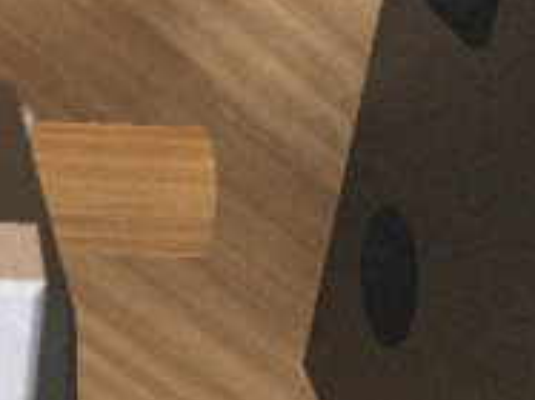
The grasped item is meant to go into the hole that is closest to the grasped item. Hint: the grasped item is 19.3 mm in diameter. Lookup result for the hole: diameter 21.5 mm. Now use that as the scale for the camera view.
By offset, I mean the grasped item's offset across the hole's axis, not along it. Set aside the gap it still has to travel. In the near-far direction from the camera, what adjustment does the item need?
Move it farther from the camera.
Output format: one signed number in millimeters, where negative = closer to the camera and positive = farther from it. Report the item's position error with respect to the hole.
-2.8
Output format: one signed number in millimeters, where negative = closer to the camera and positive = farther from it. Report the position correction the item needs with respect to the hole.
2.8
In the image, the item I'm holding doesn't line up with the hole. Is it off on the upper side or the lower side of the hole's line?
upper
